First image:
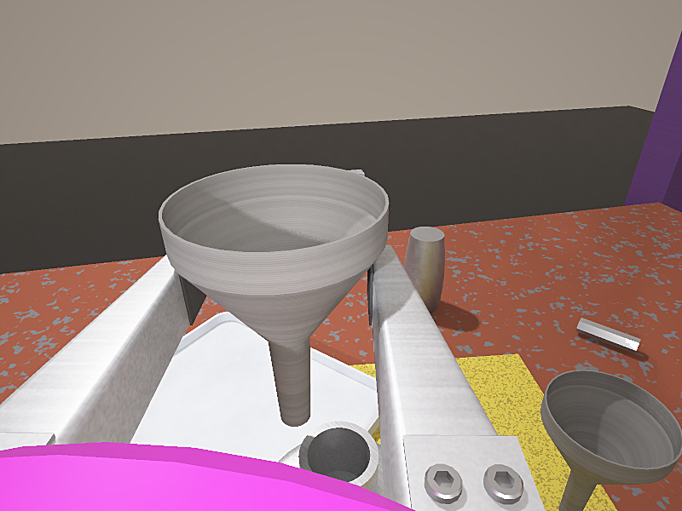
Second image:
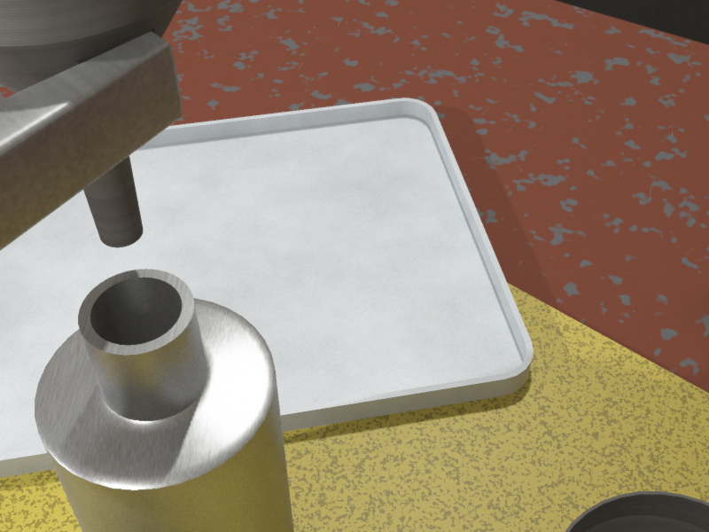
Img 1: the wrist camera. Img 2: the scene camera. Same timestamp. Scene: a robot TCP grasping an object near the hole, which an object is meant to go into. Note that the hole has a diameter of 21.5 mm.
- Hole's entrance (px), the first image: (338, 453)
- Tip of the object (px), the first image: (295, 414)
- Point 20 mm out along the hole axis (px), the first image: (337, 413)
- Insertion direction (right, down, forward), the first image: [0.01, 0.87, 0.49]
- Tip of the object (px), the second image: (121, 232)
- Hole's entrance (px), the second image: (136, 310)
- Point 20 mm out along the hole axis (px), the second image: (120, 250)
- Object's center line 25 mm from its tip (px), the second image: (100, 151)
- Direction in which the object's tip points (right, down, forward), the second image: [0.01, 0.70, 0.71]
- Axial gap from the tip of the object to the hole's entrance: 10 mm
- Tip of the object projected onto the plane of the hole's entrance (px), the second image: (128, 261)
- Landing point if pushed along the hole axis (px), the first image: (297, 433)
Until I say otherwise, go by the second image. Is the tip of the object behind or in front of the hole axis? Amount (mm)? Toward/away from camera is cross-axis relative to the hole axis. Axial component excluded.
17 mm behind
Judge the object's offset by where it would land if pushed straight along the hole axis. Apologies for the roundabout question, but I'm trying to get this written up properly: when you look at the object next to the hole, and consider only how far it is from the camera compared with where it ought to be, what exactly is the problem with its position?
It's too far from the camera
